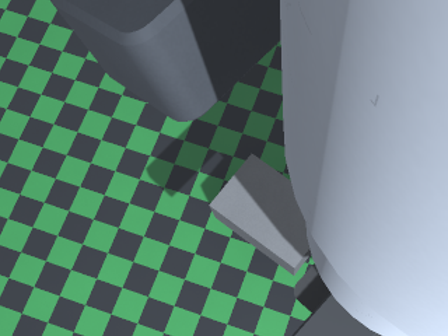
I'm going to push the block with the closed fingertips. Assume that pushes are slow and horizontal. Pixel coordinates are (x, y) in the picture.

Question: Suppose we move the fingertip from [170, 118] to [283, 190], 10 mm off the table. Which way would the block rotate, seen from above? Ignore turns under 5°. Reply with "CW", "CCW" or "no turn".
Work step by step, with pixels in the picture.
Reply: In the picture, it goes mostly right.
The center of mass is at [273, 215].
The push's line passes above the center of mass.
Pushing right, above the center of mass, turns it clockwise.
Answer: CW
